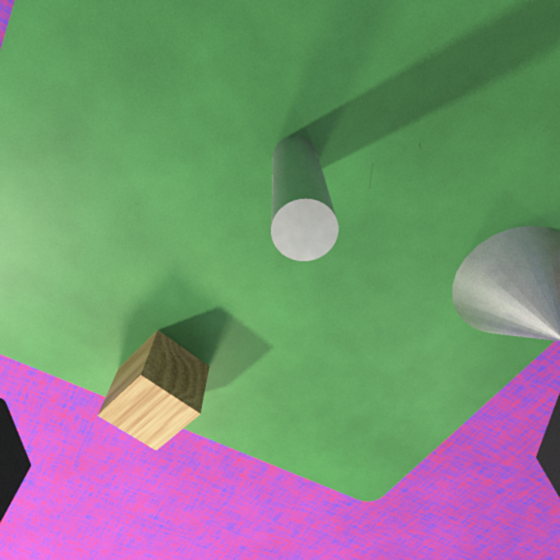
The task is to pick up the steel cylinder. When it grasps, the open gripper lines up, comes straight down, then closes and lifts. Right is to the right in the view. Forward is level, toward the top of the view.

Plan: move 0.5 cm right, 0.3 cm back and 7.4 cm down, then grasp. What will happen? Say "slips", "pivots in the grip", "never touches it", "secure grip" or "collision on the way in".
never touches it

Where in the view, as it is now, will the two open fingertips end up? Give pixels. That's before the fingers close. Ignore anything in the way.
(138, 270) and (449, 265)
